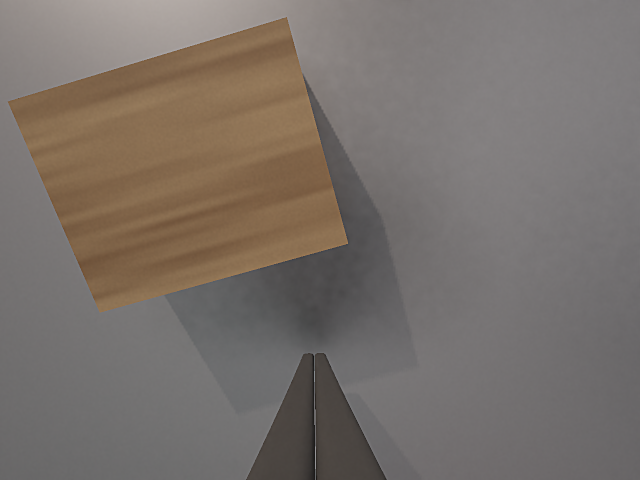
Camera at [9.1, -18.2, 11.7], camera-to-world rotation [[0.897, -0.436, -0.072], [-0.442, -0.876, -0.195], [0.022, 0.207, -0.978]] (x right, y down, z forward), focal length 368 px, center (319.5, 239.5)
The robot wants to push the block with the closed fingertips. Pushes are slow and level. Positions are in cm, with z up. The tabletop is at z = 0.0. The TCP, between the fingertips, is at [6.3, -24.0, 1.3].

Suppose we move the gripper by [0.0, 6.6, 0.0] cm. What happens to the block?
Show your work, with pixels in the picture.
The push goes from [314, 370] to [209, 181].
In the picture, it goes mostly up.
The center of mass is at [205, 173].
The push's line passes through the center of mass.
Pushing up, through the center of mass, slides it with almost no turn.
Answer: It slides along with almost no turn.
